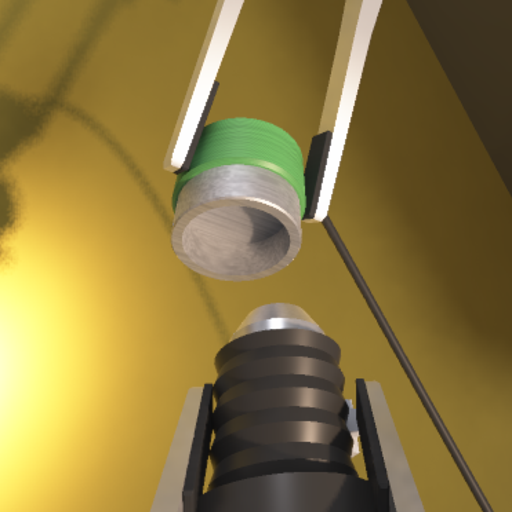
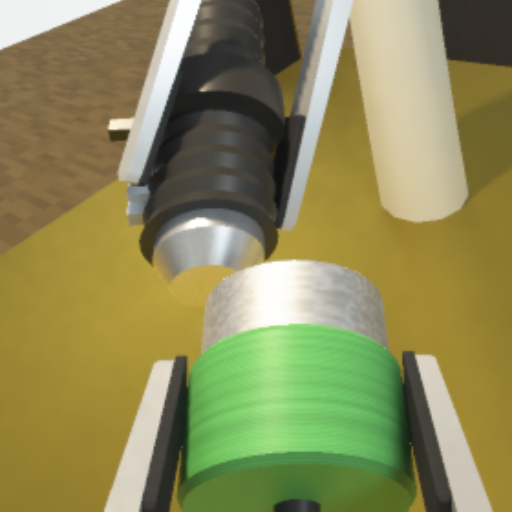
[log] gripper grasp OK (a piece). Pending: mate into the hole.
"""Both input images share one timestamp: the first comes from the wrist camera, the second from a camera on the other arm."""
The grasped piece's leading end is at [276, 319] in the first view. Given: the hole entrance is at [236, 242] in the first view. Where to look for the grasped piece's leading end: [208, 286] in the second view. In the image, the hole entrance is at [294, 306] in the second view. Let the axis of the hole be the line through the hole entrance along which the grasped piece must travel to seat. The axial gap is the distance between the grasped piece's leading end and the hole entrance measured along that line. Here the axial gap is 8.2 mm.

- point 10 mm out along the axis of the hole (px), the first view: [233, 284]
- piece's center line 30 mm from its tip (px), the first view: [284, 495]
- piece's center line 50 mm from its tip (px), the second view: [215, 79]
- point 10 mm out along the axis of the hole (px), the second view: [293, 246]
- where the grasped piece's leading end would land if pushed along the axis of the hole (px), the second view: [203, 336]
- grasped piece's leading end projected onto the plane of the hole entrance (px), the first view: [276, 285]
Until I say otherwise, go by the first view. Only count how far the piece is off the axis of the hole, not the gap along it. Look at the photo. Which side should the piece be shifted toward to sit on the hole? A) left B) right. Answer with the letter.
A
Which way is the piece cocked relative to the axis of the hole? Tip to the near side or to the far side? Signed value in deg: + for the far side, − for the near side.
-3
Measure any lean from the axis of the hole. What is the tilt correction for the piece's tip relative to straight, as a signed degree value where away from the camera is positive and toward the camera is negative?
+3°
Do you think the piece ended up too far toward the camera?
No
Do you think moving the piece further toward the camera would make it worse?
No
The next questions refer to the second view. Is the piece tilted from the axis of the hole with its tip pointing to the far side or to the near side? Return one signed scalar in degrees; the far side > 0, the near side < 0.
-2
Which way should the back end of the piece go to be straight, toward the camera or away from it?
Toward the camera, by 2°.
